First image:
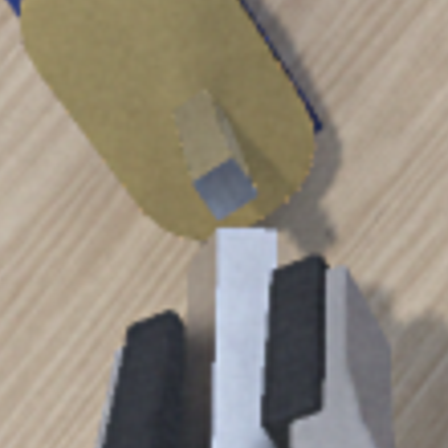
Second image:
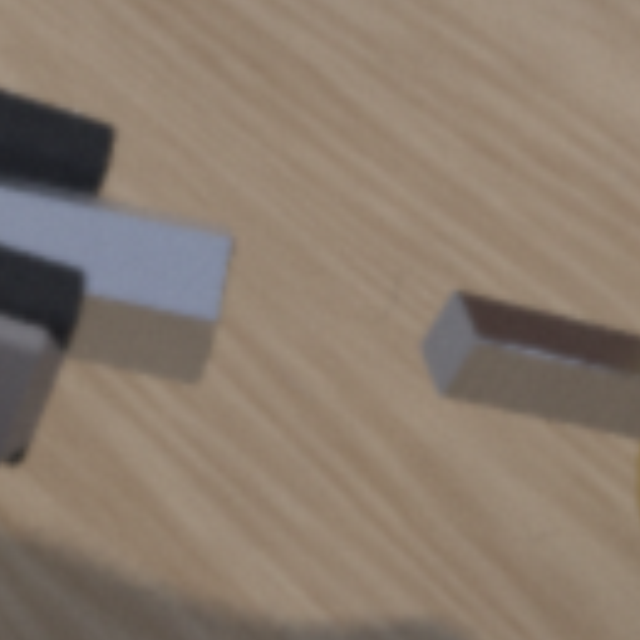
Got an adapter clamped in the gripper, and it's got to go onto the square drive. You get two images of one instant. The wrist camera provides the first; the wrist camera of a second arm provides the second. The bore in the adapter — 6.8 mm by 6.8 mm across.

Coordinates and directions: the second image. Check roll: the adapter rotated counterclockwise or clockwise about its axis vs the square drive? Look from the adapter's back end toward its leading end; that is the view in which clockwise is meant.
clockwise
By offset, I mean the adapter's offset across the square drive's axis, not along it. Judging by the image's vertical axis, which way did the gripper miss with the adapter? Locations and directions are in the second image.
Down
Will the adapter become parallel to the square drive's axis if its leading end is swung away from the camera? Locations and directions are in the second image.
yes
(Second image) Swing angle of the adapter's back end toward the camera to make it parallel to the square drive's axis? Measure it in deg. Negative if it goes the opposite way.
19
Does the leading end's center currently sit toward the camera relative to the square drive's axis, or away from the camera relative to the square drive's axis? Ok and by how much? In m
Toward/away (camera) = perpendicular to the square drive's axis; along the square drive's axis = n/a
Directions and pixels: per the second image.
away, 0.0024 m
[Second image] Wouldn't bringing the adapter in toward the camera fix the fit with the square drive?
Yes
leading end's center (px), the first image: [245, 264]
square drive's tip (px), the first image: [225, 189]
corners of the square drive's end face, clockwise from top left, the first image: [191, 183], [232, 156], [259, 195], [218, 221]
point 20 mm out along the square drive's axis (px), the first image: [245, 246]
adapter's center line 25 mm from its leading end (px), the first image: [244, 420]
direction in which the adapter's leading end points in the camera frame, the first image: [-0.05, -0.70, 0.71]
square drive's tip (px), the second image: [447, 342]
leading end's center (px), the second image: [215, 305]
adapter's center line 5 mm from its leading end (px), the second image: [151, 291]
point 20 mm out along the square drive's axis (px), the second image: [220, 291]
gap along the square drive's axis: 0.0190 m
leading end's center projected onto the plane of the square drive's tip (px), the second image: [429, 353]
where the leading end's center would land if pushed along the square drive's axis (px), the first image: [226, 208]
